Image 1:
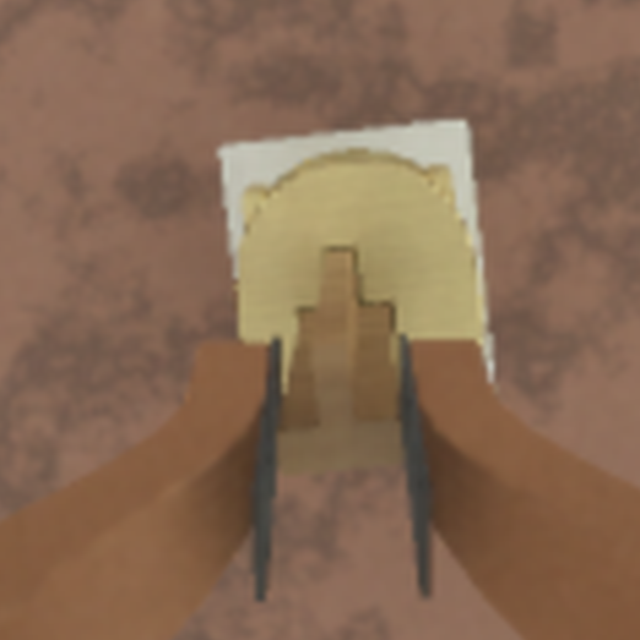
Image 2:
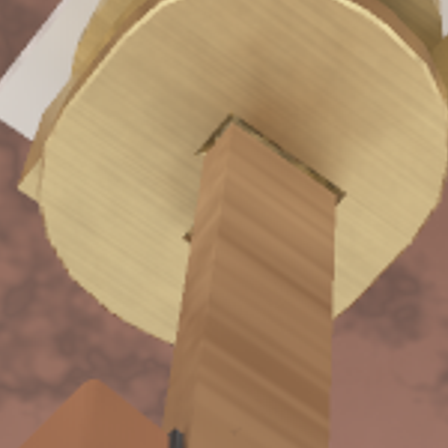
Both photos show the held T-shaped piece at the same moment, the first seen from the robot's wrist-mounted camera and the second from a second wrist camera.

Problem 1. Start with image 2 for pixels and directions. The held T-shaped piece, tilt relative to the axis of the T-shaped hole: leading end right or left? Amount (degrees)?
0°
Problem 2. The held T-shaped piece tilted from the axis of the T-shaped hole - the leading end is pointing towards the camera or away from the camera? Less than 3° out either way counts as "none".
none
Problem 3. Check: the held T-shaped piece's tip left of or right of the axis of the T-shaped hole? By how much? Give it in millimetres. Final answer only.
0.0 mm
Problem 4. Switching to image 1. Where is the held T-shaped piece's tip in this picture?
(344, 295)
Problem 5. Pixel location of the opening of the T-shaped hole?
(343, 295)
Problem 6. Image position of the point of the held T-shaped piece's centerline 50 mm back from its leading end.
(337, 375)
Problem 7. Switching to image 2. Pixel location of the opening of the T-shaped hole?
(245, 203)
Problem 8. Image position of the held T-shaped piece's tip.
(245, 204)
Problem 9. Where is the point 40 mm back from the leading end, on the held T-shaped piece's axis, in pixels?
(218, 446)
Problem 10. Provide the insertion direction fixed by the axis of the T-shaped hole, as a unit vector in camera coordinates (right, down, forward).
[0.06, -0.48, 0.88]
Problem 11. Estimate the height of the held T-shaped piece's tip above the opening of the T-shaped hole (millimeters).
0.2 mm
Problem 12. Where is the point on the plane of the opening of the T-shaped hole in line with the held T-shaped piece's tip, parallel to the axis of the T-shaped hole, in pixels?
(245, 203)
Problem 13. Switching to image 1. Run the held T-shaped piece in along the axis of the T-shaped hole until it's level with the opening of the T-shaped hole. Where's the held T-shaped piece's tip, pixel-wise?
(344, 295)
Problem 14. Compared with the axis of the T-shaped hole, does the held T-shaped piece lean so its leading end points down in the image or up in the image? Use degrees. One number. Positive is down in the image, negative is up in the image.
0
